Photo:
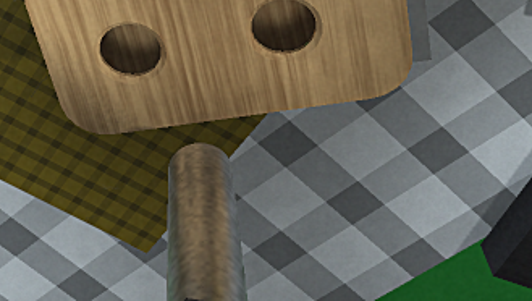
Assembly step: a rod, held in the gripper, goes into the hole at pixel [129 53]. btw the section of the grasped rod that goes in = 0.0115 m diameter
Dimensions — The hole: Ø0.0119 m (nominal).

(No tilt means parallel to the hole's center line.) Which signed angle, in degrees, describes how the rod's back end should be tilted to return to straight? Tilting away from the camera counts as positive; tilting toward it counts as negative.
+7.0°
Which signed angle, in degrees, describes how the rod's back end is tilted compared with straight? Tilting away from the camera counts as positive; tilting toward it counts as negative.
-7.0°
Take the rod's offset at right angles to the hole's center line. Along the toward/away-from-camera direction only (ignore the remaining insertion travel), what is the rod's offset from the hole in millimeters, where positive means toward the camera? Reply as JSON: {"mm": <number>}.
{"mm": -14.7}
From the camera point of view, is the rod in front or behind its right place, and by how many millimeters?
Behind, 14.7 mm
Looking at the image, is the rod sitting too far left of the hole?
No
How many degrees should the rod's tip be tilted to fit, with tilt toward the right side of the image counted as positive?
2.5°
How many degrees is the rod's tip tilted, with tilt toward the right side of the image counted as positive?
-2.5°
